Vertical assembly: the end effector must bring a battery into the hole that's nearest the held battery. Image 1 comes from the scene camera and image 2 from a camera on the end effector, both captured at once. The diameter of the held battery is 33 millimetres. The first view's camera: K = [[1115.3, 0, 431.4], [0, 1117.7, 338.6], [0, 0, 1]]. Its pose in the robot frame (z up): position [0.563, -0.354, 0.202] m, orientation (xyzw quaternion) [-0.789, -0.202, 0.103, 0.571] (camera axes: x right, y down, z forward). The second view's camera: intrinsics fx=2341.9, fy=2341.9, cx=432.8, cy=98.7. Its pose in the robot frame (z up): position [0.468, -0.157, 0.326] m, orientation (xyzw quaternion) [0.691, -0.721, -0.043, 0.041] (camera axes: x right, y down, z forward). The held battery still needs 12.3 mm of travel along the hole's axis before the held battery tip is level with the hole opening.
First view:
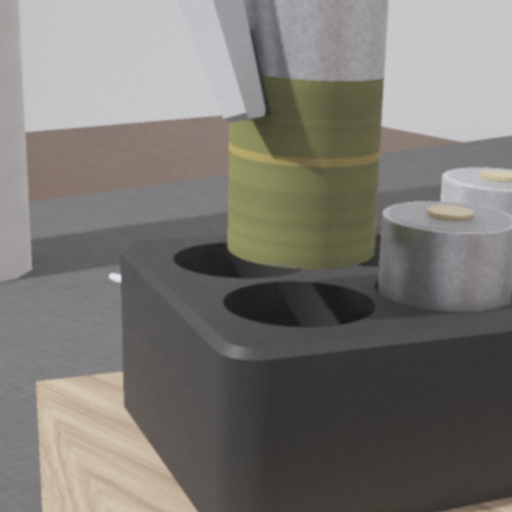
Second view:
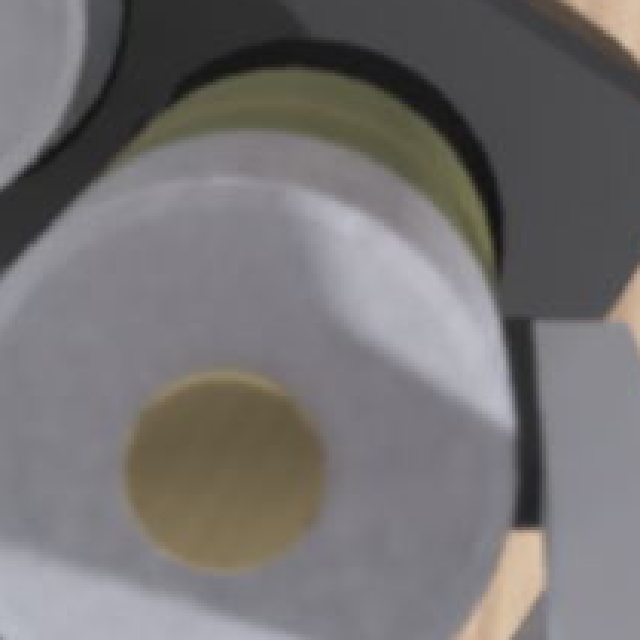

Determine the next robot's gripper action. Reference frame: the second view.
It's lined up and straight, so slide it straight in.
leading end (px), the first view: (301, 250)
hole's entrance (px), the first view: (300, 302)
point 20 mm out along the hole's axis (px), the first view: (302, 217)
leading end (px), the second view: (290, 267)
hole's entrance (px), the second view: (305, 236)
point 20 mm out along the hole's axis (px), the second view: (291, 281)
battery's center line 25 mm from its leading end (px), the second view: (269, 332)
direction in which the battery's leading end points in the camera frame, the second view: [0.00, -0.11, 0.99]
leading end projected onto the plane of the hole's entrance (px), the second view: (299, 241)
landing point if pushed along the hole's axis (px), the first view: (300, 302)
